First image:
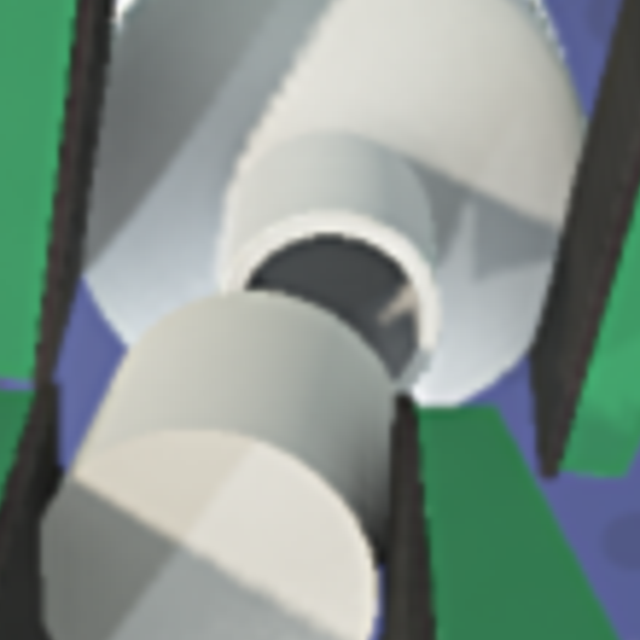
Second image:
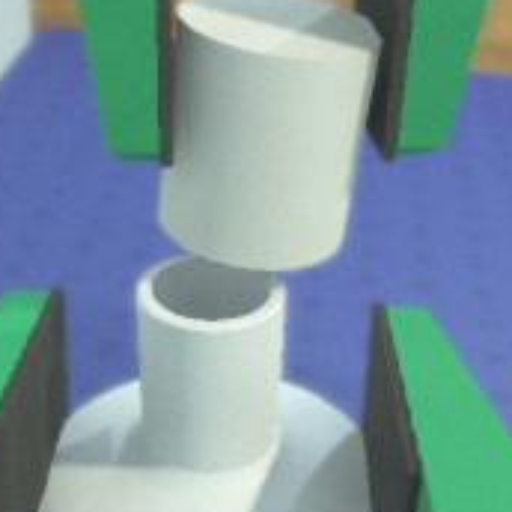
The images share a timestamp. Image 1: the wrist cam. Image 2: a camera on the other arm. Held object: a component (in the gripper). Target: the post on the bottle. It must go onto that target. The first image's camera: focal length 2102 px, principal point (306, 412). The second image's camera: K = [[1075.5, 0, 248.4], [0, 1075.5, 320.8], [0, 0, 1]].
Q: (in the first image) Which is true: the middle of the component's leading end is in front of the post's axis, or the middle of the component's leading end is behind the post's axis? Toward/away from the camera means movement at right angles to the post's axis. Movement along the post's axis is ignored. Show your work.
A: The first image: leading end at (255, 427), post at (329, 321)
The second image: leading end at (250, 225), post at (211, 287)
Let g be the gap along the axis, d the offset away from the first image's camera, and s the offset to the right in the first image
s ≈ -3.7 mm
In the first image it looks 5.7 mm out along the axis: 0.37 g + 0.93 d + 0.04 s = 5.7
In the second image it looks 5.4 mm out along the axis: 0.85 g + 0.53 d - 0.04 s = 5.4
Solving: g = 3.0 mm, d = 5.1 mm
So: Behind

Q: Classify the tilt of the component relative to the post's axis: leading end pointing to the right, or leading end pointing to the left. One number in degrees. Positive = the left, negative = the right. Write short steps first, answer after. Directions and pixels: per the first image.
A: Leading end at (255, 427)
10 mm back along its center line: (228, 511)
If it were straight, that would be at (248, 513)
The difference has a component of 20.8 px to the left
At about 20.38 px/mm, that's 20.8 / 20.38 = 1.0 mm
Its rear end leans asin(1.0 / 10) = 6° that way, so its leading end points to the right
So: -6

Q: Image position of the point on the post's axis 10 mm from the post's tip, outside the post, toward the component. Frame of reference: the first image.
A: (329, 397)

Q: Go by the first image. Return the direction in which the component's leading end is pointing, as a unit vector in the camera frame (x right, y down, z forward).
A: [0.11, -0.40, 0.91]

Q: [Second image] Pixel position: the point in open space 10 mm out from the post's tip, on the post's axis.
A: (212, 178)

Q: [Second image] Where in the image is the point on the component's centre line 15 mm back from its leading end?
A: (275, 56)

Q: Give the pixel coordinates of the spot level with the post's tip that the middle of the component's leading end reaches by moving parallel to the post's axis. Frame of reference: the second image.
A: (249, 255)

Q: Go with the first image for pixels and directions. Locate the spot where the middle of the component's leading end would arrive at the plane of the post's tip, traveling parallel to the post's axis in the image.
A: (257, 404)
